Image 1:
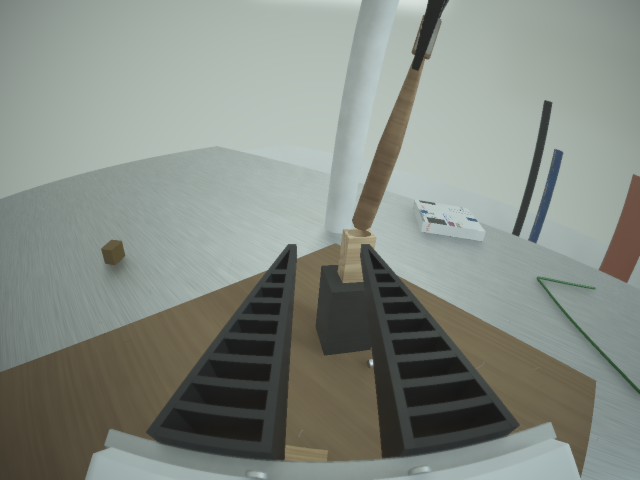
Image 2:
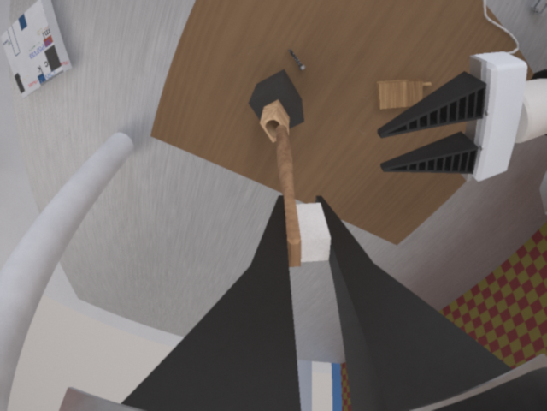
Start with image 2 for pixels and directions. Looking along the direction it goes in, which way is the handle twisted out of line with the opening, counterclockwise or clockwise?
It's twisted 27° clockwise out of line.
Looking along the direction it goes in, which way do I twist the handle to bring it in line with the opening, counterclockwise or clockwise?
Twist it 27° counterclockwise.
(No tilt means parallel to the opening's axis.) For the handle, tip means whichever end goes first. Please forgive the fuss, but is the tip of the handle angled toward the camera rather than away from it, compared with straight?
No
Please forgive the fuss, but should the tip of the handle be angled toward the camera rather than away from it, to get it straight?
Yes
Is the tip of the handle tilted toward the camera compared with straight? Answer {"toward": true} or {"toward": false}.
{"toward": false}
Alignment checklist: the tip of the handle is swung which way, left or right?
left
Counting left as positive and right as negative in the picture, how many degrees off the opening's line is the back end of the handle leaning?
-2°
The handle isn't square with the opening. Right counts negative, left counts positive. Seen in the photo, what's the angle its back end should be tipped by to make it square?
2°
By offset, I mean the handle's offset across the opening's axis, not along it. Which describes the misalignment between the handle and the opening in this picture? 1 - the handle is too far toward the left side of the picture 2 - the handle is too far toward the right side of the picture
2
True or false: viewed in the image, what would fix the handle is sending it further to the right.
False
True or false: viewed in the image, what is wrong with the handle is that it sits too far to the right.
True
